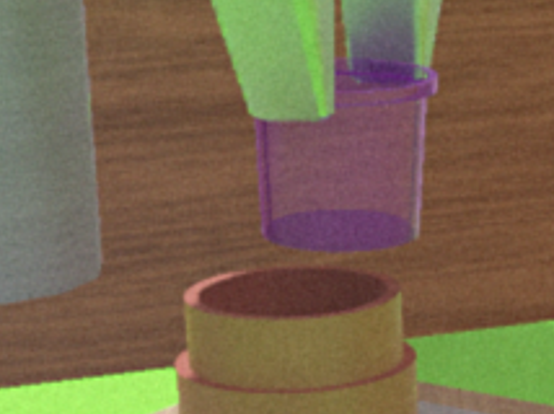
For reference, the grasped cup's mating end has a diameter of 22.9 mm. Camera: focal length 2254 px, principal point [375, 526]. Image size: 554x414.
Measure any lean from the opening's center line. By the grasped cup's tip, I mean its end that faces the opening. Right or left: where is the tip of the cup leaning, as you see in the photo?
left
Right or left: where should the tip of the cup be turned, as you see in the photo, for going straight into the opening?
right
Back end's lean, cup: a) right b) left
a
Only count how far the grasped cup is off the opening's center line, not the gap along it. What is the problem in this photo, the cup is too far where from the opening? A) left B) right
B
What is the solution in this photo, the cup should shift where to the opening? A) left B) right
A
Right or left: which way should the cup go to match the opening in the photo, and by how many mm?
Left, 7.4 mm
